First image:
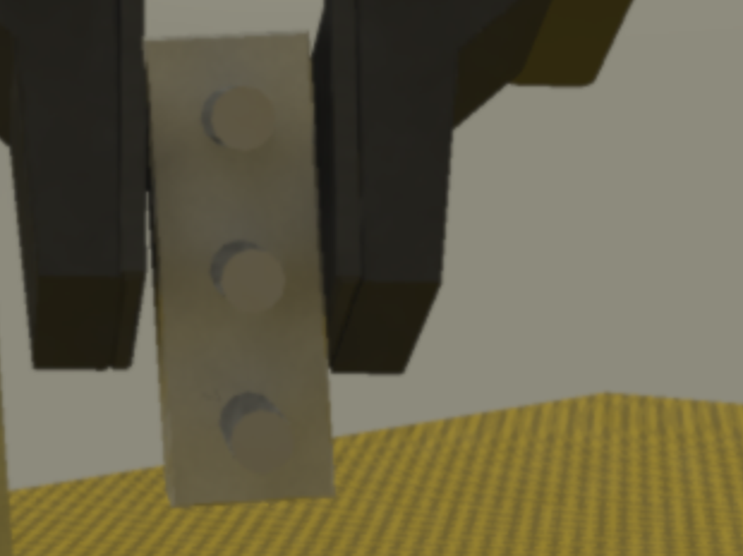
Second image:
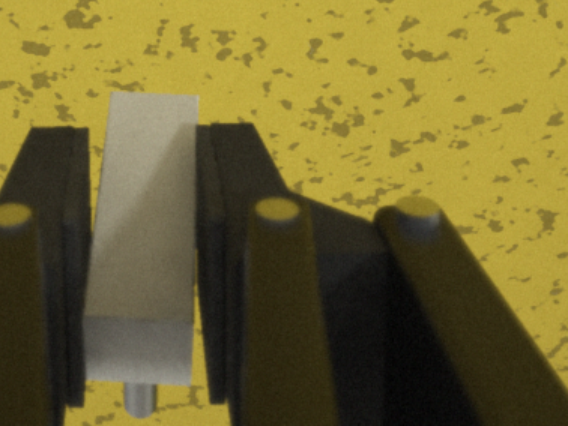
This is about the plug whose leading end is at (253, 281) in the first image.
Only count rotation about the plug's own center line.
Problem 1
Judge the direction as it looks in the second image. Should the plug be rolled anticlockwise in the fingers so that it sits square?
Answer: yes
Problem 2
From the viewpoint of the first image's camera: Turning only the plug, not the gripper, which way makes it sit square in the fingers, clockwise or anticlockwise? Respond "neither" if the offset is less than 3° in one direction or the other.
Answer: clockwise
